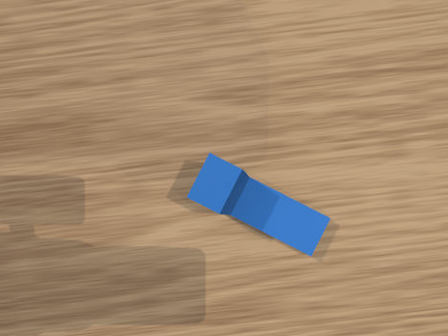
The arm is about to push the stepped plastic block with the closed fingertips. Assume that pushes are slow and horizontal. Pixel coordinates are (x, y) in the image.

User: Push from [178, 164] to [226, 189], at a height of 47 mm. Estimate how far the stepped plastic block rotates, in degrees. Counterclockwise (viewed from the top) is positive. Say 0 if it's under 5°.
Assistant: 0
